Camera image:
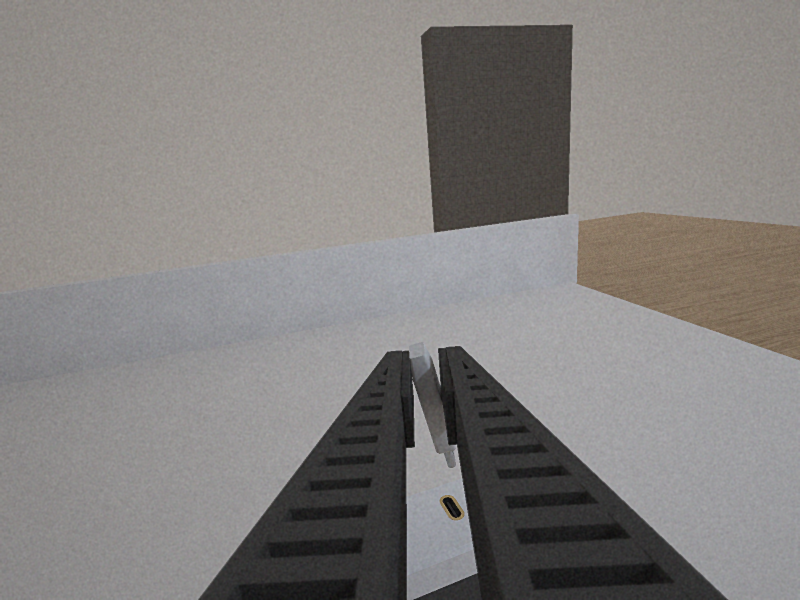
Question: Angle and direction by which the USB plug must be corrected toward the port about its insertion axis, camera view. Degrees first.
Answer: 21° counterclockwise

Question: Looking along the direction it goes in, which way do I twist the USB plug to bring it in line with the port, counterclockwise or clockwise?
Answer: Twist it 21° counterclockwise.

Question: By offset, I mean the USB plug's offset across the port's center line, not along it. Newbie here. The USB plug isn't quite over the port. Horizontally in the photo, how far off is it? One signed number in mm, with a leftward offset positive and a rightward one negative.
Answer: -1 mm

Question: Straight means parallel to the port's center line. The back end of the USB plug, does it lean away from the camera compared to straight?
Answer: No

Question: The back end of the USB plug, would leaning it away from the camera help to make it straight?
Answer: Yes

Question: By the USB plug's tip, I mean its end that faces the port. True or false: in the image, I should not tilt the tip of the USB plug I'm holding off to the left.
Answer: False
